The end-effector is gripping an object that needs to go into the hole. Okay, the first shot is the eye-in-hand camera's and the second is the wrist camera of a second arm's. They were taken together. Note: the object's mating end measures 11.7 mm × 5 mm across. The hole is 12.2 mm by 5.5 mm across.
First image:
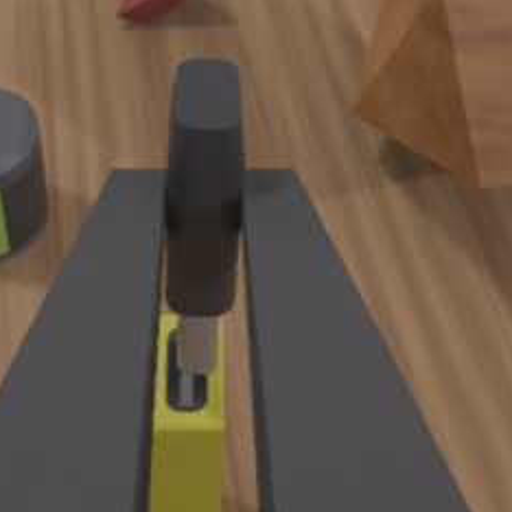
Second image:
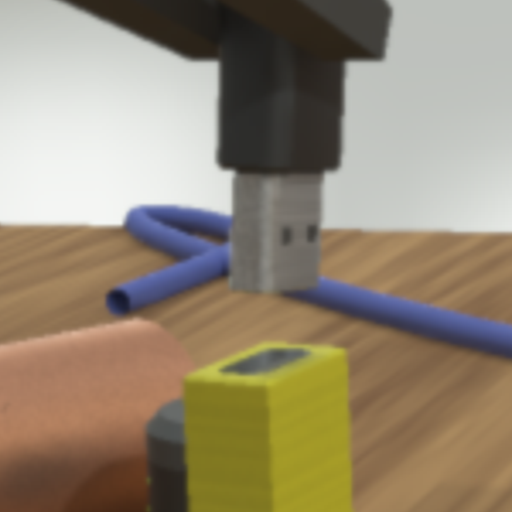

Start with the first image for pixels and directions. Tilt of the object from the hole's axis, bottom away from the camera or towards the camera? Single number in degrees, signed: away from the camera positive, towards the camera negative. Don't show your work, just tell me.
-7
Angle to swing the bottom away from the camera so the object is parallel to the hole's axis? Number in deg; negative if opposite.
7
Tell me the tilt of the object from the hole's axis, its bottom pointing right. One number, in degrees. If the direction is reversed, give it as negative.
-1
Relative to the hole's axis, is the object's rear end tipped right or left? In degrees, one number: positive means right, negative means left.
1
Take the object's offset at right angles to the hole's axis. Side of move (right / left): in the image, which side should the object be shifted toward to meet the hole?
Left
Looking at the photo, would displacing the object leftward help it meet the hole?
Yes
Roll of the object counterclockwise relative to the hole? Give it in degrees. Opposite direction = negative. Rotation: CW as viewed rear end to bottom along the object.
0
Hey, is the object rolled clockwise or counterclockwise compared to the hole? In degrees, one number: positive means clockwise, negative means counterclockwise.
0
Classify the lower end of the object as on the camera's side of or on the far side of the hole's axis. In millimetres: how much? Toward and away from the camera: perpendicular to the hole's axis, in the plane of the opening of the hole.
Far side, 0.1 mm
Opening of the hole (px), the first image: (186, 368)
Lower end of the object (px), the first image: (196, 336)
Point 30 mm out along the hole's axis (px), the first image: (186, 223)
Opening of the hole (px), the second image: (265, 361)
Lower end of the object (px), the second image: (274, 289)
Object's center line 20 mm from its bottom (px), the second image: (282, 78)
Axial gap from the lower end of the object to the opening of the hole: 7.2 mm
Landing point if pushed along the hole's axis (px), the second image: (277, 361)
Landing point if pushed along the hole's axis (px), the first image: (196, 367)
